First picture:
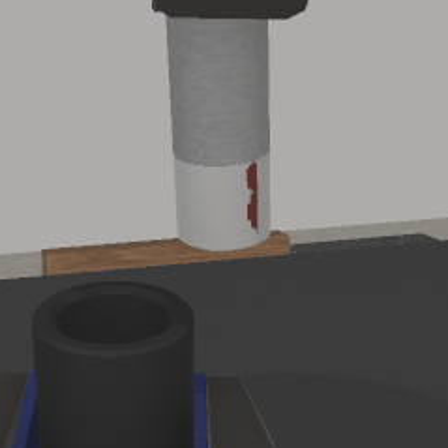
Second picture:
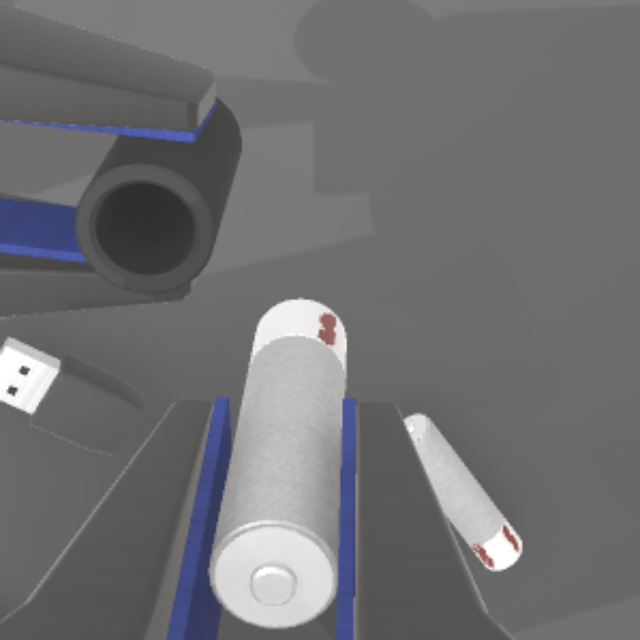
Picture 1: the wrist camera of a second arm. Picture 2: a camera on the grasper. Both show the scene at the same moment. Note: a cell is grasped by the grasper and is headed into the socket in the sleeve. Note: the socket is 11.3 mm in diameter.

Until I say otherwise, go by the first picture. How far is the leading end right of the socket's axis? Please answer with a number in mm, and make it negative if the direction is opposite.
12
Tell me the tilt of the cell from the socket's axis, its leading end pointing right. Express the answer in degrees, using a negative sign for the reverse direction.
3
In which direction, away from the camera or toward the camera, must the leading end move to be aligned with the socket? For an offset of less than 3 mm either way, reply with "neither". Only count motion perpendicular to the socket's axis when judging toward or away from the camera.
Toward
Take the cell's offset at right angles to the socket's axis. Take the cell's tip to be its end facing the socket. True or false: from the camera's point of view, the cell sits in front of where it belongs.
False
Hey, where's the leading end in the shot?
(223, 234)
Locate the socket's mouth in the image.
(112, 313)
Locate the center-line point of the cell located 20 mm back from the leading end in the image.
(218, 58)
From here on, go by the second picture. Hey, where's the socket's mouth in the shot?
(144, 232)
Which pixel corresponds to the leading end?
(301, 339)
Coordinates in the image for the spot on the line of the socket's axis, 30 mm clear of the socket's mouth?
(85, 366)
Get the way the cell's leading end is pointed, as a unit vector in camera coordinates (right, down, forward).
[0.04, -0.37, 0.93]
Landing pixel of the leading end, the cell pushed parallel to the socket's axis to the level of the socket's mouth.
(301, 336)
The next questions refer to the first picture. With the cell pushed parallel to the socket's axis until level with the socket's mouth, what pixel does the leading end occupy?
(223, 240)
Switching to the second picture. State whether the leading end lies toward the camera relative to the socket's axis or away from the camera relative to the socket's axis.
Away
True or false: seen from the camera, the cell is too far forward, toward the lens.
False
